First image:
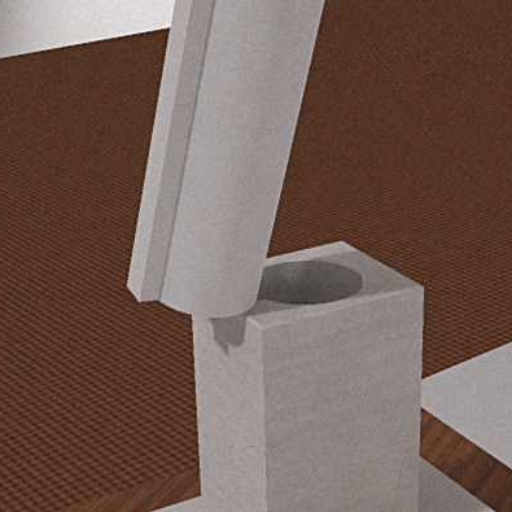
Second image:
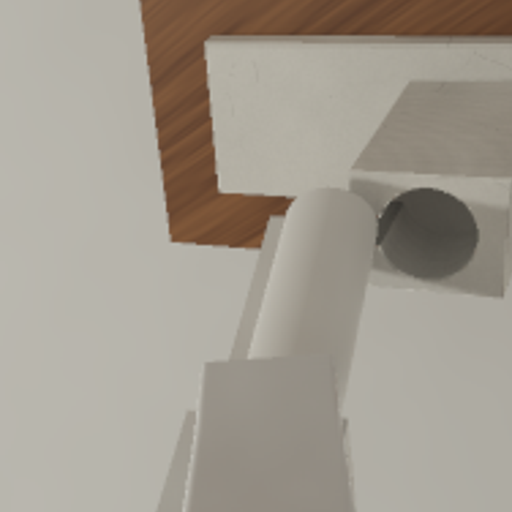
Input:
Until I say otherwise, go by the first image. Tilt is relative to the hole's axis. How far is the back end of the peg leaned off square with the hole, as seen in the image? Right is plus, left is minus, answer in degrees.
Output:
12.5°

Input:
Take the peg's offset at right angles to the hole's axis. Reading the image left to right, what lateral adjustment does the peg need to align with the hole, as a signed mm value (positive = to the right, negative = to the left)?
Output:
+16.9 mm

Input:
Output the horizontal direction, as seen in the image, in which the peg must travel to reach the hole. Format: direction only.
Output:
right

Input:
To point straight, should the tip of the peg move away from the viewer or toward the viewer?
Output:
toward

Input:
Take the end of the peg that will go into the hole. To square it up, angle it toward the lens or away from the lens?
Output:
Toward the lens

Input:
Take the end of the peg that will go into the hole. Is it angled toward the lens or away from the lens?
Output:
Away from the lens

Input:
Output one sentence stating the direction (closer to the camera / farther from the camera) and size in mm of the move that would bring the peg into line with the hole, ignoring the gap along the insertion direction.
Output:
Move it 6.9 mm farther from the camera.

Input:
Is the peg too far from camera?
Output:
No

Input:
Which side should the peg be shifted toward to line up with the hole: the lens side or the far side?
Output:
the far side
